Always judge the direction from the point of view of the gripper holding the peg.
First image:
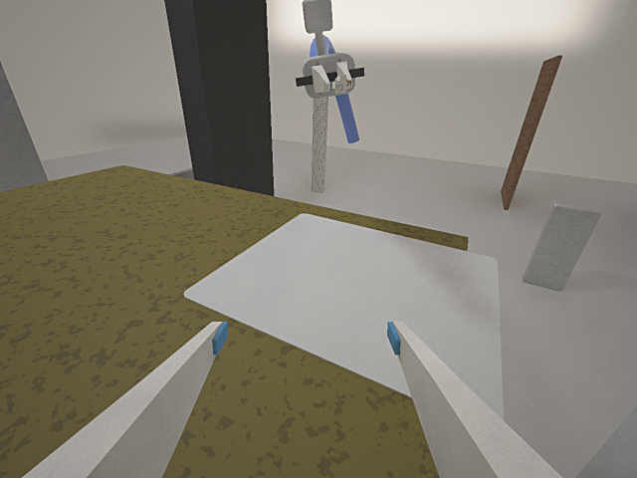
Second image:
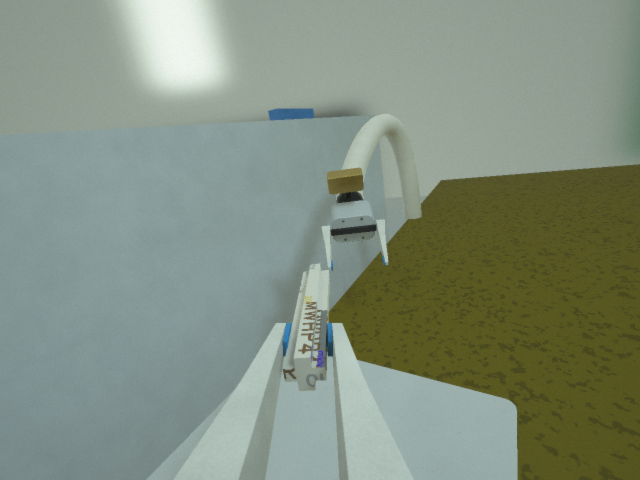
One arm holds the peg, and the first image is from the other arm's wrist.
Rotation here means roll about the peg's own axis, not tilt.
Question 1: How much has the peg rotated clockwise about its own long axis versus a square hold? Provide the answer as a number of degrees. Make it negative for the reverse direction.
-6

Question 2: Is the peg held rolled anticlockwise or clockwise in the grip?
anticlockwise

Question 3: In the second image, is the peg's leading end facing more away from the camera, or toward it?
away
